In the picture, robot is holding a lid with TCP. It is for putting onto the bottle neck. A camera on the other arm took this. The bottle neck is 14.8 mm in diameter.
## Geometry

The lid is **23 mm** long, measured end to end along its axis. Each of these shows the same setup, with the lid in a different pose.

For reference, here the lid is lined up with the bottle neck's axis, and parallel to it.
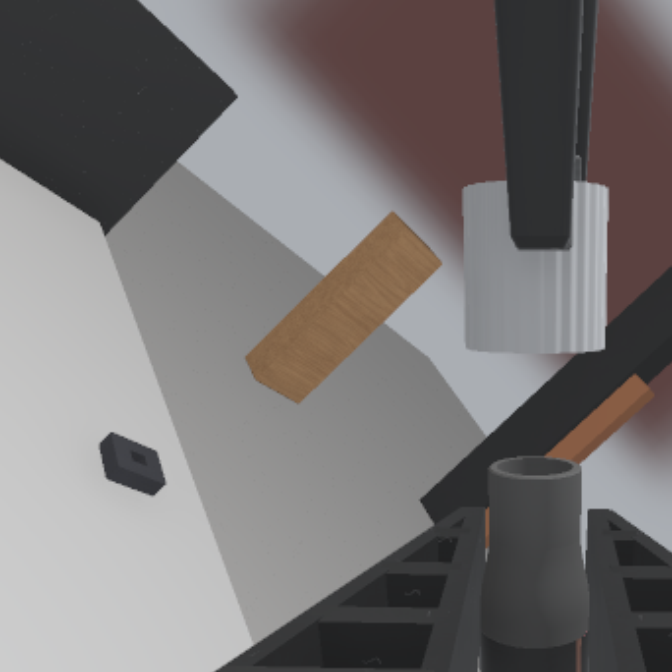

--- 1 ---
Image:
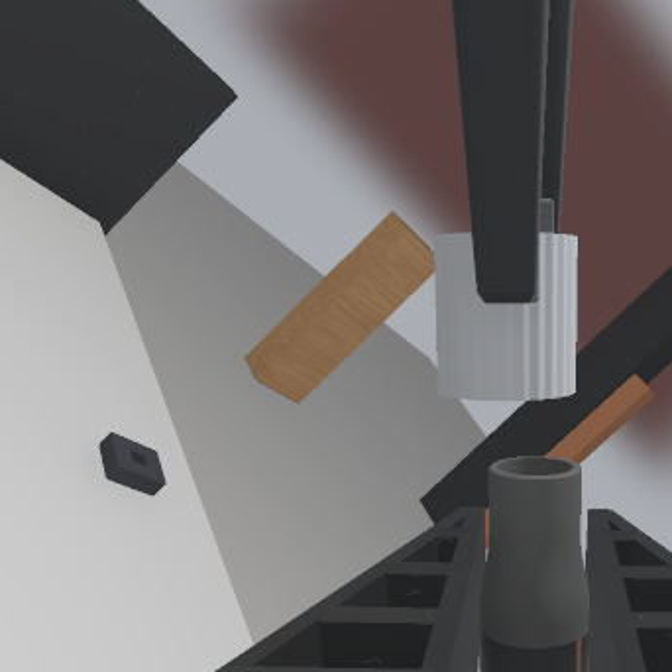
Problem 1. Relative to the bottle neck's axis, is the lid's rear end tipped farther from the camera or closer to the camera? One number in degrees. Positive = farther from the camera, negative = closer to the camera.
0
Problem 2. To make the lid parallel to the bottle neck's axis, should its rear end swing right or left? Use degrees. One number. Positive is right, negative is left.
0
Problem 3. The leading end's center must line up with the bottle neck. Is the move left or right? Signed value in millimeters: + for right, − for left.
4.4
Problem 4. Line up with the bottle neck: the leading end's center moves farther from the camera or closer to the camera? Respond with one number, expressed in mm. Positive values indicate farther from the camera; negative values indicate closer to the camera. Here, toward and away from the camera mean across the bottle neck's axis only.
-0.5
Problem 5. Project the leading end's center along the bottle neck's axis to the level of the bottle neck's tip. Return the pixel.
(507, 465)
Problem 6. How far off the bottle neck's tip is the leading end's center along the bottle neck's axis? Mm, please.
12.0 mm

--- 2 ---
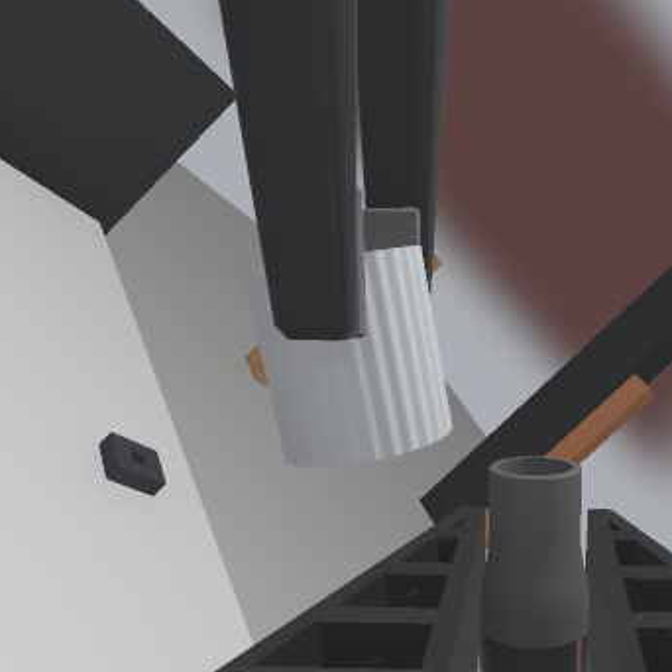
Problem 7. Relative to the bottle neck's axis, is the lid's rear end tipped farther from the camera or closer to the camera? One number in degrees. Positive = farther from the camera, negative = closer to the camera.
-3
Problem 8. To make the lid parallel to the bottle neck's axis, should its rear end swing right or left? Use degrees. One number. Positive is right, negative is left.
9
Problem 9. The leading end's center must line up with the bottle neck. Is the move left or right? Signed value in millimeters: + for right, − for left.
23.3
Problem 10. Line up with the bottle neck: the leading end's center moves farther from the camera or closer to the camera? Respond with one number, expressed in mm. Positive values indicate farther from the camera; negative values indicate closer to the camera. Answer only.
18.6
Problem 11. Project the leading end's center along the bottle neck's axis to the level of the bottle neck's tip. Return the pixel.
(372, 503)
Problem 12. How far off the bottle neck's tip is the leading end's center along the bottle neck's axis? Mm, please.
8.3 mm

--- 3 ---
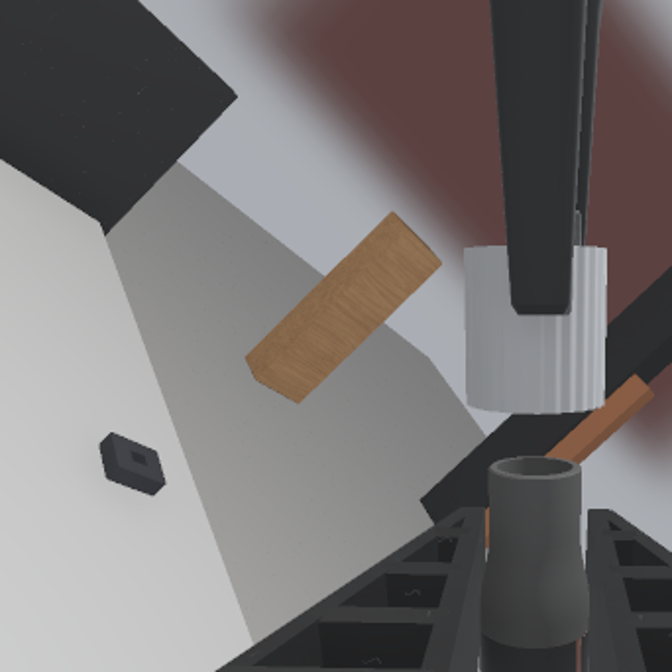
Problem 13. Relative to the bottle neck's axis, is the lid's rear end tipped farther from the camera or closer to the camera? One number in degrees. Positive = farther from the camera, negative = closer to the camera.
0
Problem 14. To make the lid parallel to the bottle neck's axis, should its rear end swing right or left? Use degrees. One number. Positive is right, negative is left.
0
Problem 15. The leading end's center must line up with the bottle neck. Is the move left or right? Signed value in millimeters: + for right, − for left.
0.0
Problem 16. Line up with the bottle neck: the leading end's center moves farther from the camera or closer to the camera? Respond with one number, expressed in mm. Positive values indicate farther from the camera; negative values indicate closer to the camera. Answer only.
0.0
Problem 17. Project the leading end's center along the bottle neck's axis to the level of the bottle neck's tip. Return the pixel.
(535, 466)
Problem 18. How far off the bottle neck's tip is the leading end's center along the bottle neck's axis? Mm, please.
10.2 mm

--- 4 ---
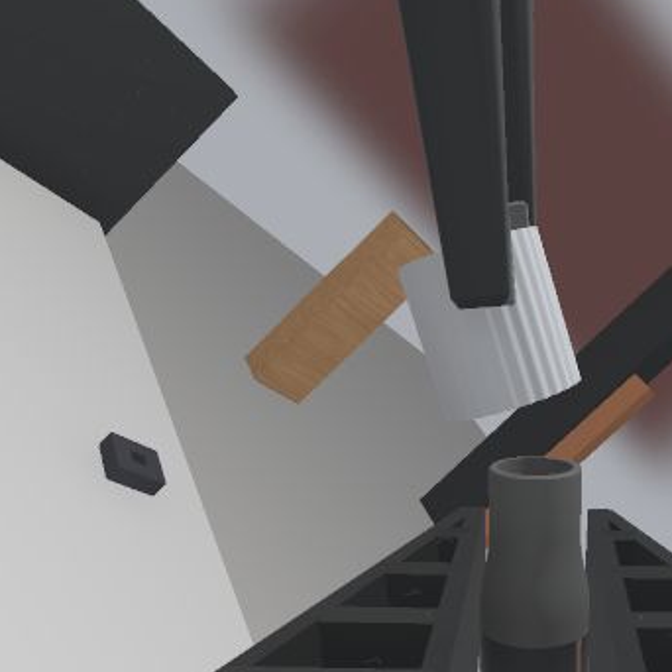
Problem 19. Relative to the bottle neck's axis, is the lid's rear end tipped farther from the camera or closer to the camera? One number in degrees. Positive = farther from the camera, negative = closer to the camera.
0
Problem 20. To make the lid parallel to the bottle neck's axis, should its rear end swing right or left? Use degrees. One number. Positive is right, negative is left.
17
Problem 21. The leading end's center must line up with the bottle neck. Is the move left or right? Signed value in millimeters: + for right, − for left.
3.4
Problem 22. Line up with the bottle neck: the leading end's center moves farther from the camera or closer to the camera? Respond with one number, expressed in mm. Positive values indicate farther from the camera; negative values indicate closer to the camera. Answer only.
1.9
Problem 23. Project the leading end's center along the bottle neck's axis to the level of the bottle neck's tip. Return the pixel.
(513, 469)
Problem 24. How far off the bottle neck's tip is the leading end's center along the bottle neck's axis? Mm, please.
11.2 mm

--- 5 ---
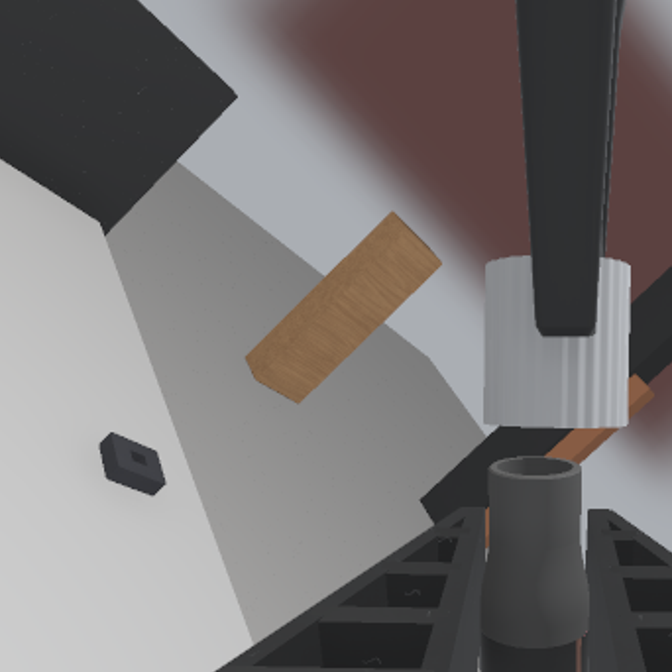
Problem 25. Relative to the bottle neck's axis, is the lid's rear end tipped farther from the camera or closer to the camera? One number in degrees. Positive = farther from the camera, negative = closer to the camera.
8
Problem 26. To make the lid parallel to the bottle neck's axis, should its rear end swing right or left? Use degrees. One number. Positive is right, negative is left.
-1
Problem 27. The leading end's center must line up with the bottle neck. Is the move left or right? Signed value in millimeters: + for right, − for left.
-3.1
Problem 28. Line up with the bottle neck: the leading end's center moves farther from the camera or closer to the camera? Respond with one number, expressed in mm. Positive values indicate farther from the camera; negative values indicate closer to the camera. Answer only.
5.0
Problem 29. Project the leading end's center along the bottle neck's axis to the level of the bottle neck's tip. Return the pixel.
(554, 474)
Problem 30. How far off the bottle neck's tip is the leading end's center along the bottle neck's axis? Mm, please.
7.7 mm
